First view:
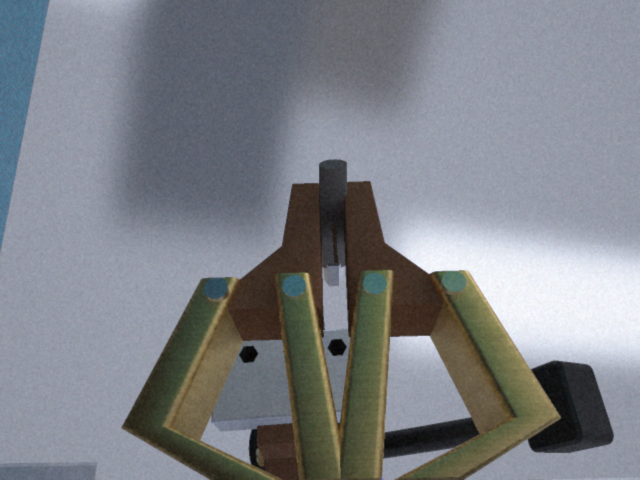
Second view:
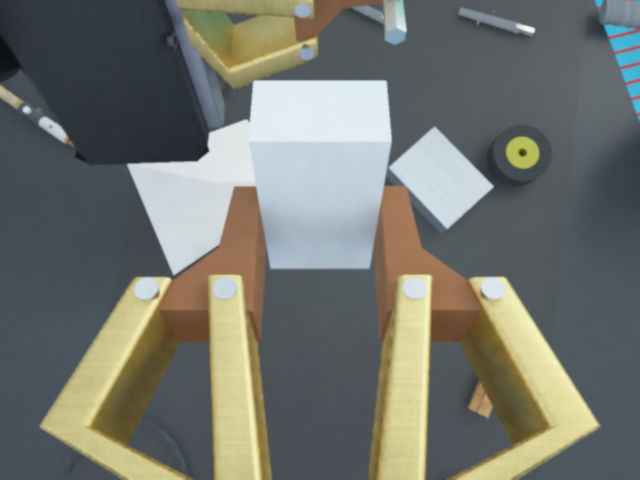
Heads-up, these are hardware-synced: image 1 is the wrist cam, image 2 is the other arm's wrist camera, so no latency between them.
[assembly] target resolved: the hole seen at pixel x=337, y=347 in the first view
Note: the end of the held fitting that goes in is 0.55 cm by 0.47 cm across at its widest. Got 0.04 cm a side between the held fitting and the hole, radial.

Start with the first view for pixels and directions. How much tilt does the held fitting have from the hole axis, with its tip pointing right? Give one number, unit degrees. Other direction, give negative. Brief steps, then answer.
Tip at (333, 279)
50 mm back along its center line: (333, 173)
If it were straight, that would be at (329, 174)
The difference has a component of 3.2 px right
At about 4.84 px/mm, that's 3.2 / 4.84 = 0.7 mm
Its tail end leans asin(0.7 / 50) = 1° that way, so its tip points left
=> -1
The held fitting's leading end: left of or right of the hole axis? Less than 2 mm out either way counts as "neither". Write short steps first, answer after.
Tip at (333, 279), hole at (337, 347)
Gap along the axis ≈ 26.4 mm
Pushed straight in, it lands at (334, 313)
Its miss has a component of 1.5 px left
Scale that way ≈ 3.09 px/mm
Offset = 1.5 / 3.09 = 0.5 mm
=> neither
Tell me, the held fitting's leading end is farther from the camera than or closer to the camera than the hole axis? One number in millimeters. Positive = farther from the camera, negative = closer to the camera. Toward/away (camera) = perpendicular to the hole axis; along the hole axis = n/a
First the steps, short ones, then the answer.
The first view: tip at (333, 279), hole at (337, 347)
The second view: tip at (395, 36), hole at (351, 119)
Let g be the gap along the axis, d the offset away from the first view's camera, and s the offset to the right in the first view
s ≈ -0.5 mm
In the first view it looks 19.2 mm out along the axis: 0.32 g + 0.95 d = 19.2
In the second view it looks 18.9 mm out along the axis: 0.74 g - 0.02 d + 0.68 s = 18.9
Solving: g = 26.3 mm, d = 11.3 mm
=> 11.3
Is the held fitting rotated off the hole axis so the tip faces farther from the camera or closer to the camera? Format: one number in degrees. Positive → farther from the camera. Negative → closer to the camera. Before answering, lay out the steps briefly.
If it were straight, the held fitting would be seen about 26° from end-on
It's seen about 26° from end-on
Its tail end leans 26 - 26 = 0°
=> 0
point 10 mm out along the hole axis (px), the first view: (336, 336)
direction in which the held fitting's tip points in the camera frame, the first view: [0.02, 0.50, 0.87]
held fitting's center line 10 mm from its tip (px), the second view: (392, 8)
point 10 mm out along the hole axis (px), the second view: (350, 85)
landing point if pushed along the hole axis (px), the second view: (404, 118)
